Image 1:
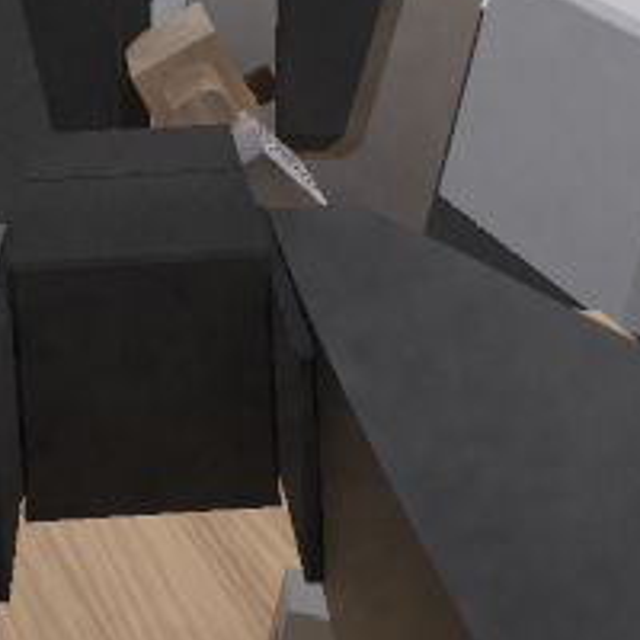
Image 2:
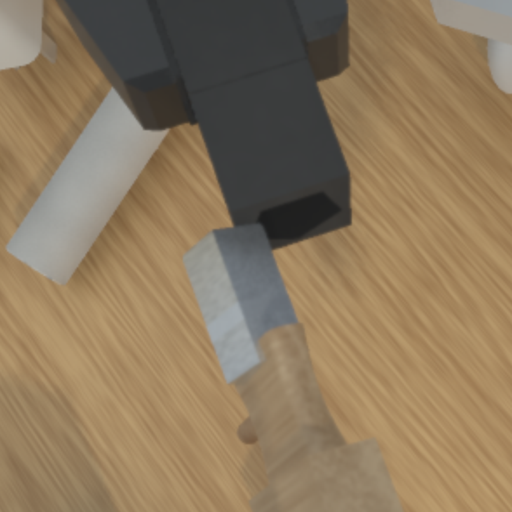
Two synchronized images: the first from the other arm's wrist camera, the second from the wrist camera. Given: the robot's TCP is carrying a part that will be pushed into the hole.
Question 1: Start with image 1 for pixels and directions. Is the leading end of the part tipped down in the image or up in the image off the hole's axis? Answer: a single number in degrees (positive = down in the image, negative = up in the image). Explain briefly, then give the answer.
Leading end at (256, 219)
50 mm back along its center line: (215, 121)
If it were straight, that would be at (223, 115)
The difference has a component of 6.7 px down in the image
At about 8.32 px/mm, that's 6.7 / 8.32 = 0.8 mm
Its back end leans asin(0.8 / 50) = 1° that way, so its leading end points up in the image
Answer: -1
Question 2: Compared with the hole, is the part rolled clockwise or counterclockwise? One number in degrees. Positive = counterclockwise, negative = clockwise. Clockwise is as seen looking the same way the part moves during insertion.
-26
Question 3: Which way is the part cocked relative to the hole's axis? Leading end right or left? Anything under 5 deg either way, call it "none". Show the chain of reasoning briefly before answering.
Leading end at (256, 219)
50 mm back along its center line: (215, 121)
If it were straight, that would be at (223, 115)
The difference has a component of 7.6 px left
At about 8.46 px/mm, that's 7.6 / 8.46 = 0.9 mm
Its back end leans asin(0.9 / 50) = 1° that way, so its leading end points right
Answer: none
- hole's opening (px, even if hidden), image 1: (137, 228)
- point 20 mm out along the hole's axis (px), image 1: (134, 178)
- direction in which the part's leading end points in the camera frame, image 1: [0.05, 0.13, -0.99]
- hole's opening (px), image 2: (294, 218)
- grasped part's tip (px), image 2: (225, 243)
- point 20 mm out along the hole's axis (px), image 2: (338, 341)
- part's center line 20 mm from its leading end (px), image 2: (270, 367)
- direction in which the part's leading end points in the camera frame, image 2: [-0.35, -0.93, 0.14]
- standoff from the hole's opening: 0.3 mm
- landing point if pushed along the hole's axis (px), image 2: (224, 241)
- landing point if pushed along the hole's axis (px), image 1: (256, 220)
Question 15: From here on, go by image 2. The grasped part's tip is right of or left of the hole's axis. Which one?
left
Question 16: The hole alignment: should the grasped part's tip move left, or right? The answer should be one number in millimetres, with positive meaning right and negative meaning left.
+10.9
